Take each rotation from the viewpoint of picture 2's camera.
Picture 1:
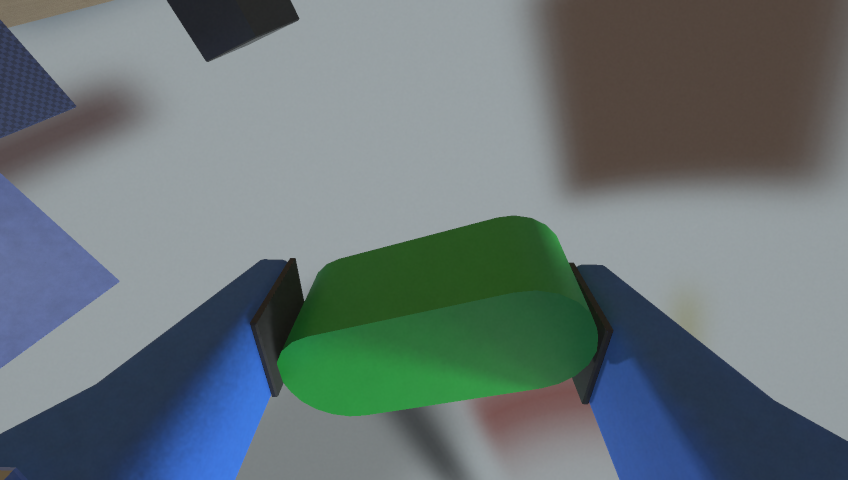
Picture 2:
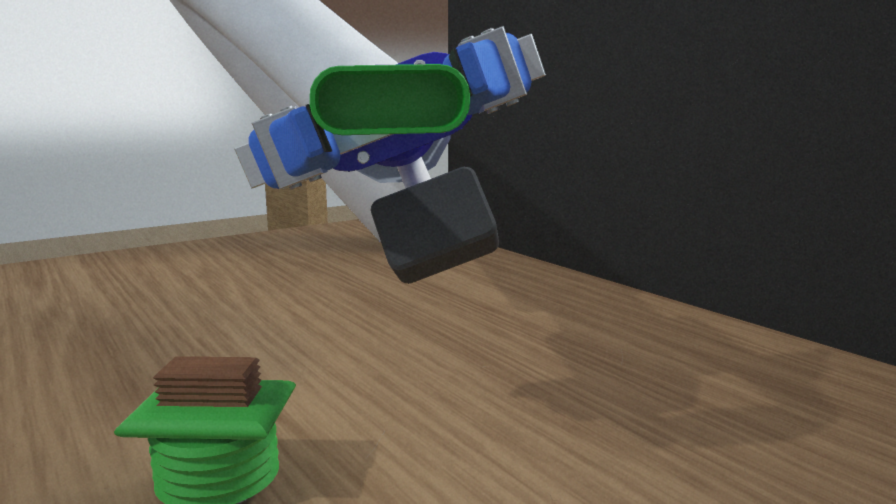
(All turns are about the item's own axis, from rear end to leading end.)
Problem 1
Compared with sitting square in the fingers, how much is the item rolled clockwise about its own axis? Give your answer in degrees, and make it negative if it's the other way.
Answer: 19.3
